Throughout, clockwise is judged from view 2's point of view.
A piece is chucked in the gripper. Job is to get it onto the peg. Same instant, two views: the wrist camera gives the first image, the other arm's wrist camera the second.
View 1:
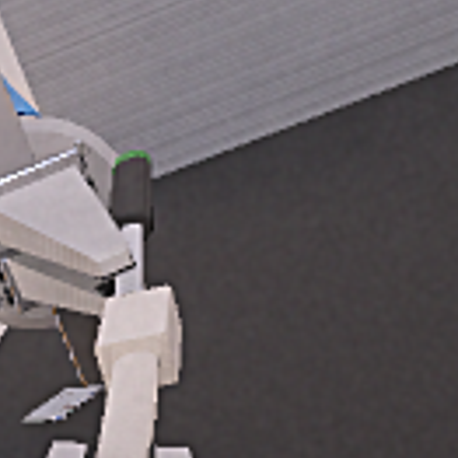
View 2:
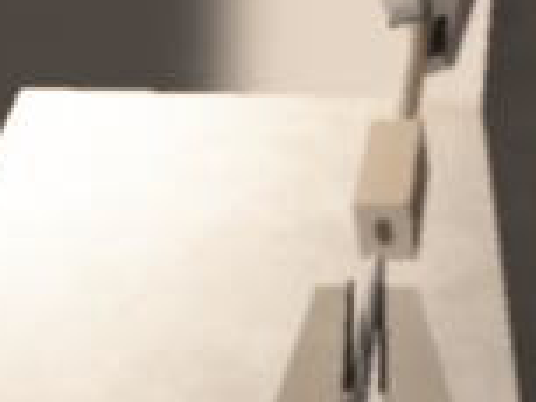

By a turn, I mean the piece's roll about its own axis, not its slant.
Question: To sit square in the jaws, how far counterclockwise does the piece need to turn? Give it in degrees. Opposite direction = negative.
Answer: 17
